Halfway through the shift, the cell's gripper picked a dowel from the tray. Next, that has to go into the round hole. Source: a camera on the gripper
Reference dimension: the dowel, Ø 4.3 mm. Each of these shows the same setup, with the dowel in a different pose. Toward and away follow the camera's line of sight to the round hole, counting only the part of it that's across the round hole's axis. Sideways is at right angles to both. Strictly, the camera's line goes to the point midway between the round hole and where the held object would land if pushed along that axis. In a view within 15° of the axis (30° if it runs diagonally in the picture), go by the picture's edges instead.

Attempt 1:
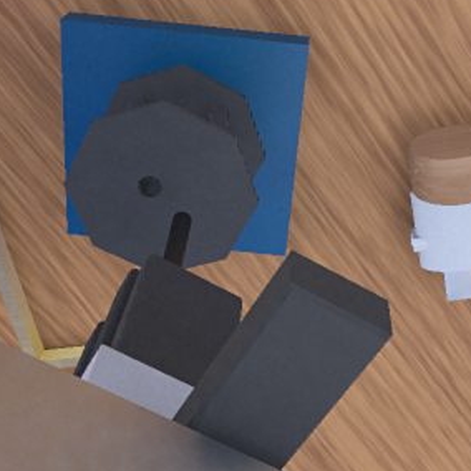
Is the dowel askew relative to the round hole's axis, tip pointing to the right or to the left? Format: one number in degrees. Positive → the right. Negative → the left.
-3

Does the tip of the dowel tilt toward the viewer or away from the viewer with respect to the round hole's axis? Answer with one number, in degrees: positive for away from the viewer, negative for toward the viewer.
-6
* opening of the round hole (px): (149, 187)
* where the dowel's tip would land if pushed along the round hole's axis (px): (186, 204)
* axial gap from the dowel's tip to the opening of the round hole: 6.0 mm

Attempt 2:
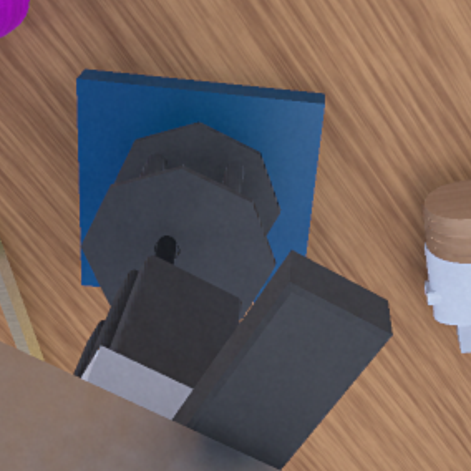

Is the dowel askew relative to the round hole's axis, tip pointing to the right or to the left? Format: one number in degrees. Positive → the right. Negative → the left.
-5

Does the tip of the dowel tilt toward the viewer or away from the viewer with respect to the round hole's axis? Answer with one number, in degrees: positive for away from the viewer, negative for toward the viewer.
3
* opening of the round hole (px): (166, 250)
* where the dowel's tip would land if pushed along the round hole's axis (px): (167, 241)
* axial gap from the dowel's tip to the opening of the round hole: 0.3 mm

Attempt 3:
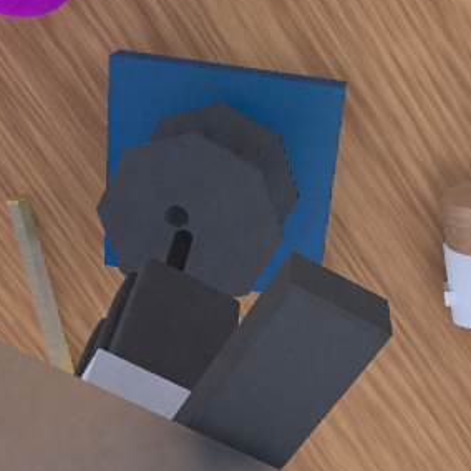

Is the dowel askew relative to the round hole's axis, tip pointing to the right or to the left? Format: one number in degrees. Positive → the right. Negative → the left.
-7

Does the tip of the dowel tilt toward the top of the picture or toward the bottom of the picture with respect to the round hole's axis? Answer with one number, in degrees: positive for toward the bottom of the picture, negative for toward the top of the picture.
-6
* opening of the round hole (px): (177, 217)
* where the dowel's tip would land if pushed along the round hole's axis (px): (190, 226)
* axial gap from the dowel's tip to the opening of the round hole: 5.6 mm

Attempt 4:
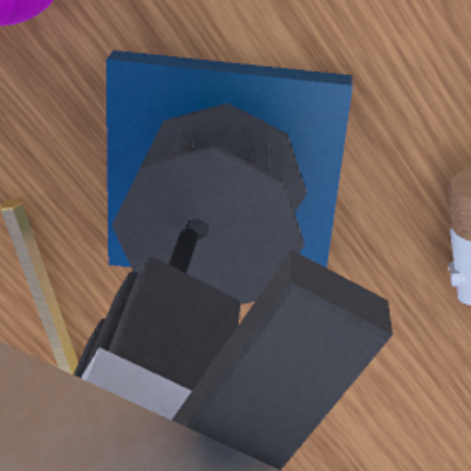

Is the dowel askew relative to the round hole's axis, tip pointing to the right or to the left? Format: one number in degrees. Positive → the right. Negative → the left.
2

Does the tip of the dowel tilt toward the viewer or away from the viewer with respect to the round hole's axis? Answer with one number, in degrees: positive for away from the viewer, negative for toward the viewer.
0
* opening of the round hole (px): (196, 229)
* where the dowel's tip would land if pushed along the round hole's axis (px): (192, 226)
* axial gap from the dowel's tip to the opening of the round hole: 3.9 mm

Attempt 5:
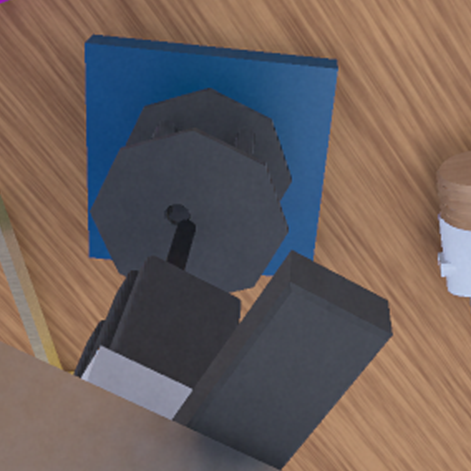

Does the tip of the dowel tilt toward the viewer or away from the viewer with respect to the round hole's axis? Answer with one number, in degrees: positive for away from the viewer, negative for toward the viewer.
-4
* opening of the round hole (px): (177, 215)
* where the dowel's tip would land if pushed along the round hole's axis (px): (187, 224)
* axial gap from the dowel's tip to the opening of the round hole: 0.6 mm

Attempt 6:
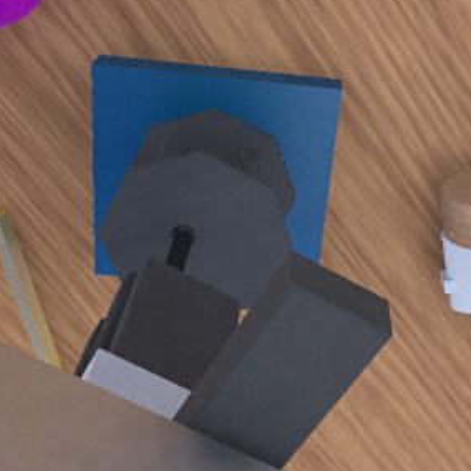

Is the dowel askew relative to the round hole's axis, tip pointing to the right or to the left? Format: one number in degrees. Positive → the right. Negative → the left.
0

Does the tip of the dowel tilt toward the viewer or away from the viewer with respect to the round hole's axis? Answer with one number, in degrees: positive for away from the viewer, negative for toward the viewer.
0
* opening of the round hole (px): (184, 236)
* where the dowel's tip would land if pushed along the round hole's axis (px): (184, 236)
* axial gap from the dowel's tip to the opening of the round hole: 0.1 mm

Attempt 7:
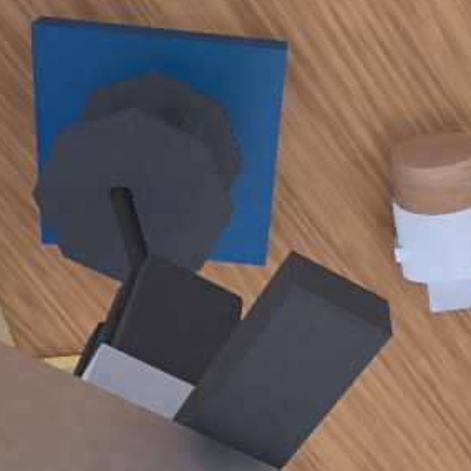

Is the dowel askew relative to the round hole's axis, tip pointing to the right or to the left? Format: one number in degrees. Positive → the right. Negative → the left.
-30

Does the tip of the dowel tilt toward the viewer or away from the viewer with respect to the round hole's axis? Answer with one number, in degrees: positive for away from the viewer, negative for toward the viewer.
-10
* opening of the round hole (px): (120, 197)
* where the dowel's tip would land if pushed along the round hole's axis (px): (127, 184)
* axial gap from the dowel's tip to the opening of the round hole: 5.6 mm

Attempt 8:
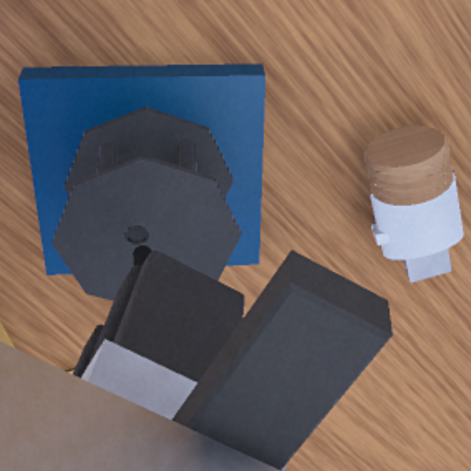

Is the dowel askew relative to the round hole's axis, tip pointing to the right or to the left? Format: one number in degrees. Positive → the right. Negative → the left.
-3

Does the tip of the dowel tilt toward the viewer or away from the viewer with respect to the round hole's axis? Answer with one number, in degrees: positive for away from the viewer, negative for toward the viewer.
9
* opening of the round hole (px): (136, 235)
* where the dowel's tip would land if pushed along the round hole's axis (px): (143, 227)
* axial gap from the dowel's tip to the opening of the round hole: 9.7 mm
